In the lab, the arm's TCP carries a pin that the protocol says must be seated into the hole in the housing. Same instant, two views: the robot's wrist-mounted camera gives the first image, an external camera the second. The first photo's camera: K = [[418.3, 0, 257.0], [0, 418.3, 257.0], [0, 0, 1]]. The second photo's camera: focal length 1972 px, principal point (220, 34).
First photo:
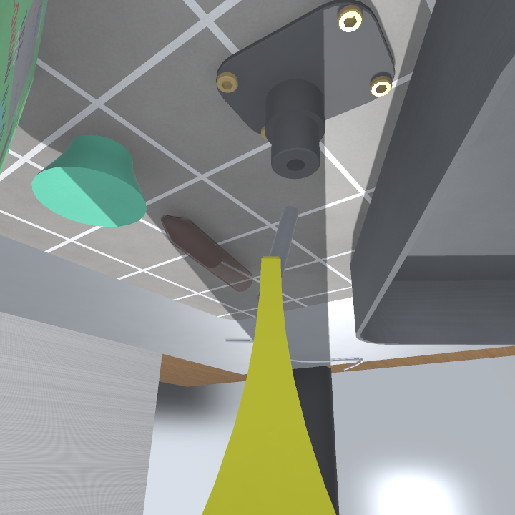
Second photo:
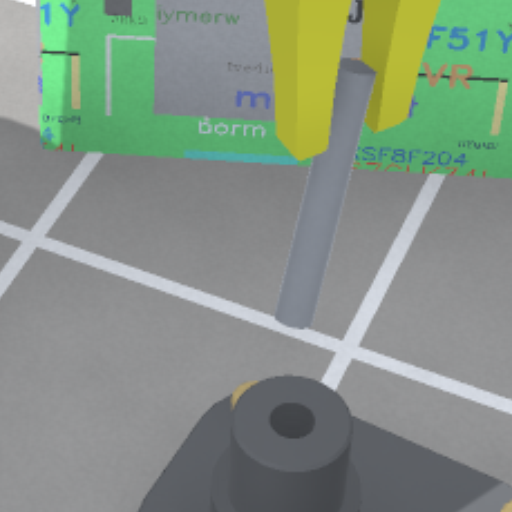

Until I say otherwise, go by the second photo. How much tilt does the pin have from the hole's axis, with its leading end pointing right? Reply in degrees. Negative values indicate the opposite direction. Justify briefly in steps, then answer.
Leading end at (293, 318)
30 mm back along its center line: (353, 77)
If it were straight, that would be at (310, 124)
The difference has a component of 39.1 px right
At about 9.49 px/mm, that's 39.1 / 9.49 = 4.1 mm
Its tail end leans asin(4.1 / 30) = 8° that way, so its leading end points left
Answer: -8
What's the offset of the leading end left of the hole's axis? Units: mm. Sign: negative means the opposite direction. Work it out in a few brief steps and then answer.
Leading end at (293, 318), hole at (292, 420)
Gap along the axis ≈ 16.2 mm
Pushed straight in, it lands at (285, 410)
Its miss has a component of 8.0 px left
Scale that way ≈ 8.48 px/mm
Offset = 8.0 / 8.48 = 0.9 mm
Answer: 0.9
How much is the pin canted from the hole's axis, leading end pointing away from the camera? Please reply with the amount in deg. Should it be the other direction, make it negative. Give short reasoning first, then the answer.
If it were straight, the pin would be seen about 42° from end-on
It's seen about 63° from end-on
Its tail end leans 63 - 42 = 21° farther from the camera, so its leading end points closer to the camera
Answer: -21
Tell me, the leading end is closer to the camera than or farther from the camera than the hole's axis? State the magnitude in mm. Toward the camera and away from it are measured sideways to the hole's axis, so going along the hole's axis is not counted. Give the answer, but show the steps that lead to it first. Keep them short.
The second photo: leading end at (293, 318), hole at (292, 420)
The first photo: leading end at (290, 212), hole at (295, 165)
Let g be the gap along the axis, d the offset away from the second photo's camera, and s the offset to the right in the second photo
s ≈ -0.9 mm
In the second photo it looks 11.3 mm out along the axis: 0.63 g + 0.78 d = 11.3
In the first photo it looks 12.7 mm out along the axis: 0.79 g - 0.4 d - 0.47 s = 12.7
Solving: g = 16.2 mm, d = 1.4 mm
Answer: farther, 1.4 mm
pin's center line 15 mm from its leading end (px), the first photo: (280, 249)
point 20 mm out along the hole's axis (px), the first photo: (296, 224)
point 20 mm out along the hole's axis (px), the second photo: (303, 305)
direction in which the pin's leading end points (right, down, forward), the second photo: [-0.20, 0.92, 0.34]
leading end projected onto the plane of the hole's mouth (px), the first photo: (289, 165)
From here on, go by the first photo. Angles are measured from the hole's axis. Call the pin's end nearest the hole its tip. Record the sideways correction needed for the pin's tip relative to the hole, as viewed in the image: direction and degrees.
Left, 10°
